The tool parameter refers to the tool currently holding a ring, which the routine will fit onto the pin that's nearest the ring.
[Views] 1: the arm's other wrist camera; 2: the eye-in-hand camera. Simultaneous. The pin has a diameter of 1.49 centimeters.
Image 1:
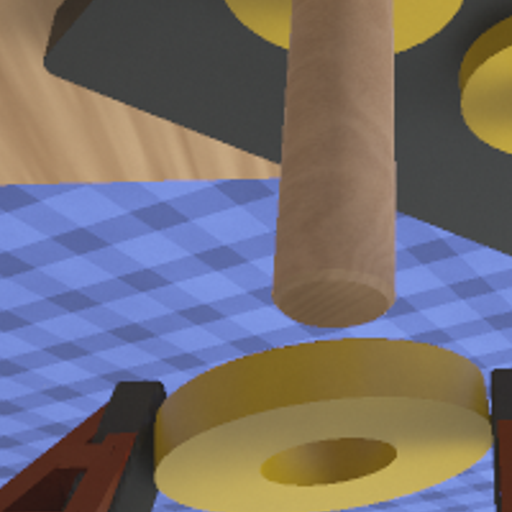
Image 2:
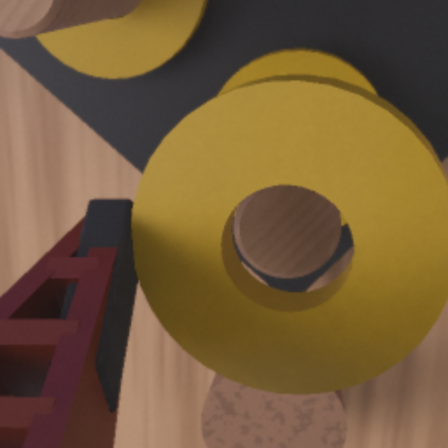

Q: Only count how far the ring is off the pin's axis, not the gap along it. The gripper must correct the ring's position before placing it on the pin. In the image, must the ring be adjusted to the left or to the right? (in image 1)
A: To the right

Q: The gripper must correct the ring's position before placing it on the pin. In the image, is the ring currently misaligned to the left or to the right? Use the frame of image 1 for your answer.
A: To the left

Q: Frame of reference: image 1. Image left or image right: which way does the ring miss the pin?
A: Image left

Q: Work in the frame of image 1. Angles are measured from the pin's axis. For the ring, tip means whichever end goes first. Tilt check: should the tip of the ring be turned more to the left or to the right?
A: right

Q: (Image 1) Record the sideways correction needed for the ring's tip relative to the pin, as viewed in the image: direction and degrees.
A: Right, 6°

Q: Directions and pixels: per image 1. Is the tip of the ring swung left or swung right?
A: It's swung left.

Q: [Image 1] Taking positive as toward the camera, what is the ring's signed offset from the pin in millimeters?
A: -3 mm
